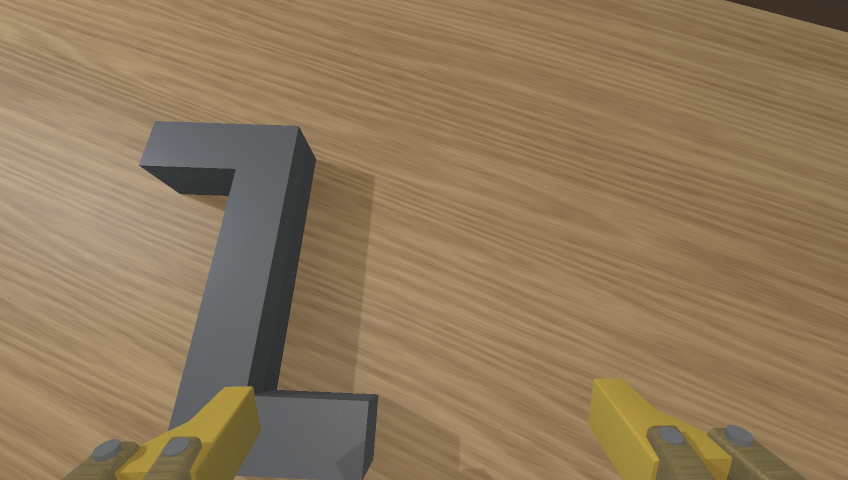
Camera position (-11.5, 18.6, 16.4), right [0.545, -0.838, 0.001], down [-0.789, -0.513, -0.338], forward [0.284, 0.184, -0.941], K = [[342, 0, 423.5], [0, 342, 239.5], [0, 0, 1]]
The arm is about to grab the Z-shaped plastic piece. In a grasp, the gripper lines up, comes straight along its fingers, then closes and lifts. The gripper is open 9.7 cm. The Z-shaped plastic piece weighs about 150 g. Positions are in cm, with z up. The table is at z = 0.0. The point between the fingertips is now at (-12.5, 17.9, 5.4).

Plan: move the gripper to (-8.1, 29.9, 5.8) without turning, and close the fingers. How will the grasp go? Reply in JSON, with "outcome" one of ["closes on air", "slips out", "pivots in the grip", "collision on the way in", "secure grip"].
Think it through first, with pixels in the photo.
Open fingertips: (94, 111) and (350, 107)
Their height above the table: 5.8 cm
Way in: clear.
Between the pads: nothing. They close 3.1 cm short of it.
Answer: {"outcome": "closes on air"}
